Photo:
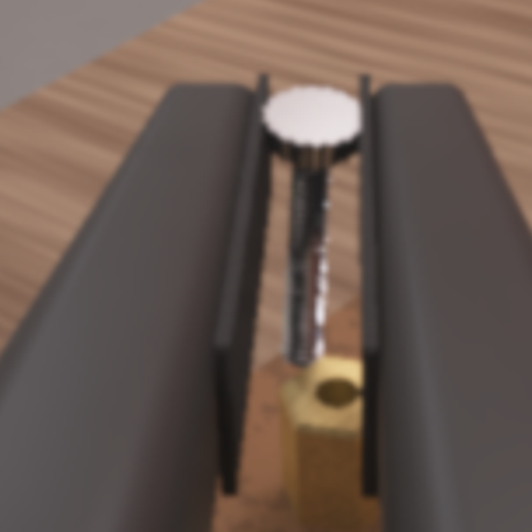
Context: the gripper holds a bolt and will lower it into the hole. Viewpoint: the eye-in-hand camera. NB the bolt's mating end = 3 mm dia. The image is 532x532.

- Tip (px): (300, 355)
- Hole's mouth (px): (337, 392)
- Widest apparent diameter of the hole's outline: 46 px
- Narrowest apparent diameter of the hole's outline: 32 px
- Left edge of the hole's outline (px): (314, 393)
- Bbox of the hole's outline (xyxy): [314, 376, 360, 408]
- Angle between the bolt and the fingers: 84 deg
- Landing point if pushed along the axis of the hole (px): (300, 358)
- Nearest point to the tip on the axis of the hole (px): (337, 389)
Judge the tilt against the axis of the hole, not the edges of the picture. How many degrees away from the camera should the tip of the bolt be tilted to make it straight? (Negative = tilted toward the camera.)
-5°
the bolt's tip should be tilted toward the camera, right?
yes
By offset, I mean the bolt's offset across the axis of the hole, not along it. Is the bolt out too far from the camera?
Yes
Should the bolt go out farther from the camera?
No
